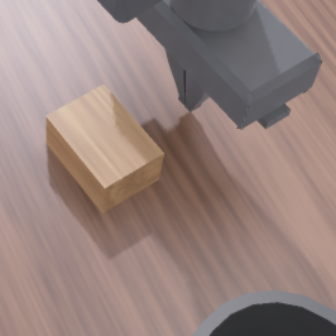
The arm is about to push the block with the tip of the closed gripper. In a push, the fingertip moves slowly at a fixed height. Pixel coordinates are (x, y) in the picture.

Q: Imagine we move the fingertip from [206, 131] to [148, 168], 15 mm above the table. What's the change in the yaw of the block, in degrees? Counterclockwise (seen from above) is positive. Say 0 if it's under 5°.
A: -16

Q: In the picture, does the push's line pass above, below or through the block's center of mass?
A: Below it

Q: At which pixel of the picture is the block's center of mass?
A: [103, 147]

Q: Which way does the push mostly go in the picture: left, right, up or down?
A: left
